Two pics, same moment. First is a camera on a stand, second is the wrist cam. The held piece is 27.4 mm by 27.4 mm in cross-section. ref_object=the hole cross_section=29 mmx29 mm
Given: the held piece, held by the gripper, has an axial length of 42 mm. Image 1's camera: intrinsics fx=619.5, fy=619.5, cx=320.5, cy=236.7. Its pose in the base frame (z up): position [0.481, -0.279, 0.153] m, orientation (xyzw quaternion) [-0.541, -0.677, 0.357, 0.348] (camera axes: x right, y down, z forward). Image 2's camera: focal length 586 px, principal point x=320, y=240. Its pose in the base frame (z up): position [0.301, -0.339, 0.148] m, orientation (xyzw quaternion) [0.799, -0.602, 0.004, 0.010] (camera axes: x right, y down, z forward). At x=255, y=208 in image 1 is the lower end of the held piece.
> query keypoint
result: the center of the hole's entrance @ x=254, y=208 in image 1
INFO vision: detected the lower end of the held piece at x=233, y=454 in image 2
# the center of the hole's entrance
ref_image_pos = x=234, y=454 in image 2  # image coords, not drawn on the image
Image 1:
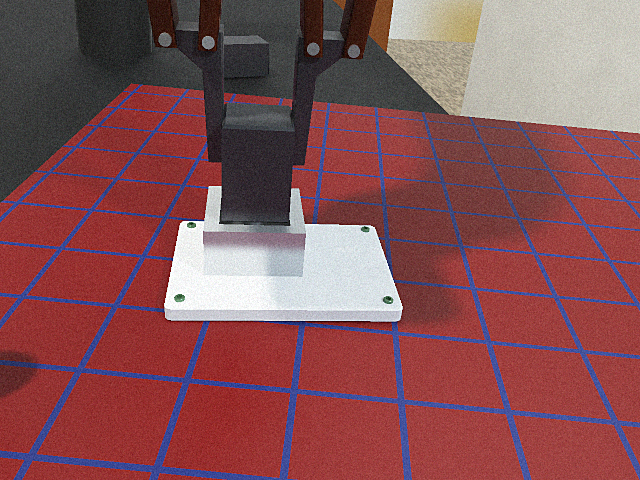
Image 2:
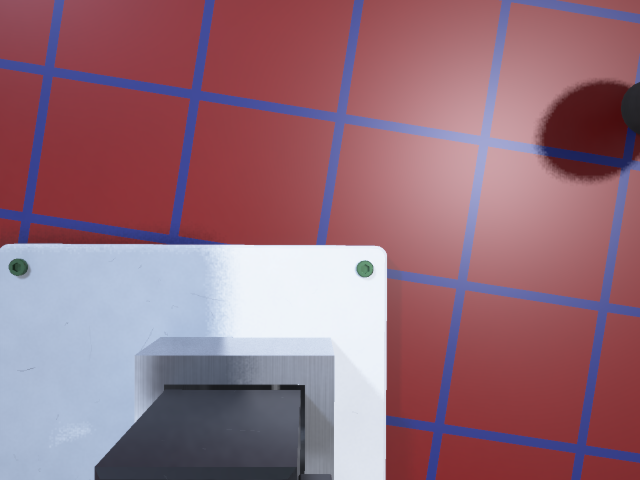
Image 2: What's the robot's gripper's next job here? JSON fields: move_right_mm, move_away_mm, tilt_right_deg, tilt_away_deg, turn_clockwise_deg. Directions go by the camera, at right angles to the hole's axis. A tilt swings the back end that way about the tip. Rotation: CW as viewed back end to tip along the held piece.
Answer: {"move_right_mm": 0.2, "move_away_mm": 0.0, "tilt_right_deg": 0, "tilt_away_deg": 0, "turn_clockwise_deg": 0}
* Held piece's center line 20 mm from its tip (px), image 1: x=256, y=165
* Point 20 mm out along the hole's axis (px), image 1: x=256, y=165
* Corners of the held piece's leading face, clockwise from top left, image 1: x=226, y=194, x=283, y=195, x=285, y=223, x=224, y=221
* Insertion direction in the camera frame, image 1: [-0.08, 0.86, 0.50]
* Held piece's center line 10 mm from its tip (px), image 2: x=226, y=474
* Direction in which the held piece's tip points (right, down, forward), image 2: [-0.02, -0.01, 1.00]
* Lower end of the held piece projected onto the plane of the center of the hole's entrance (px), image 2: x=233, y=454
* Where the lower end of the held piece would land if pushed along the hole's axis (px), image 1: x=255, y=208
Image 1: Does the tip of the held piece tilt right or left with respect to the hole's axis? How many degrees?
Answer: 0°
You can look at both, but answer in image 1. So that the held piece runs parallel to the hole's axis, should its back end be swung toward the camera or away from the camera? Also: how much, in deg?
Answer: 0°
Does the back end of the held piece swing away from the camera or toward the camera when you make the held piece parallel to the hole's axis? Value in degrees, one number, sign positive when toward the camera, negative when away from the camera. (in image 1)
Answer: 0
